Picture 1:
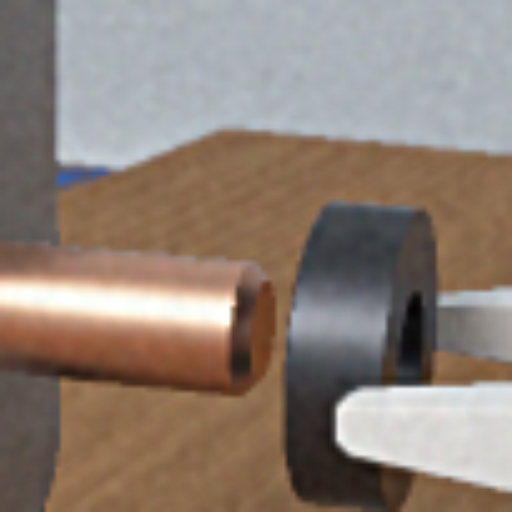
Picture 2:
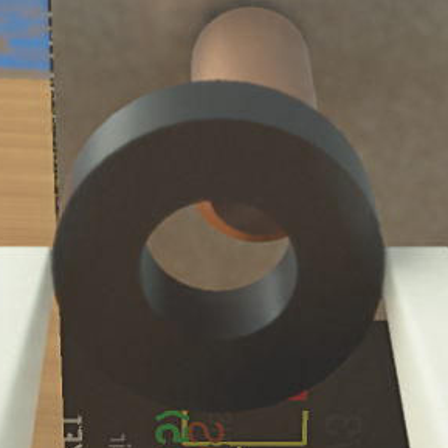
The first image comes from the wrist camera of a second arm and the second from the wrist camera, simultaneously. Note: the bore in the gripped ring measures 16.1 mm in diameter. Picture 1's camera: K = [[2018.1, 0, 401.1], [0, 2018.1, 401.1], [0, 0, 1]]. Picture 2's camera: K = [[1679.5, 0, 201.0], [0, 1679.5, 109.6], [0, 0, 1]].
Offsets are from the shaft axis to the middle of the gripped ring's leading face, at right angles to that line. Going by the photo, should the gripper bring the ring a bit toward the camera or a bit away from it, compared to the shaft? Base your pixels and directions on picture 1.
A bit away from the camera, 4 mm.

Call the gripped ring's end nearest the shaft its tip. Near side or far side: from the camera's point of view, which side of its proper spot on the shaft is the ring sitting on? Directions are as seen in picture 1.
Near side

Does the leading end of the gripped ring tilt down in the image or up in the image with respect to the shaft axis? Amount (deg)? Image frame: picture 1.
0°
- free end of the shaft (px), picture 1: (263, 331)
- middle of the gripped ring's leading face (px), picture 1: (319, 352)
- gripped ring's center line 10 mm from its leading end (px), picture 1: (407, 361)
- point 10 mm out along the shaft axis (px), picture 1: (348, 338)
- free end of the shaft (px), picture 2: (259, 188)
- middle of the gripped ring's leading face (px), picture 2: (217, 225)
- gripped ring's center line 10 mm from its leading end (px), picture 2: (218, 269)
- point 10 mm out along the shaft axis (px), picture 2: (262, 229)
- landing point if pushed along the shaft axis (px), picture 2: (217, 193)
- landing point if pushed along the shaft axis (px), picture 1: (252, 346)
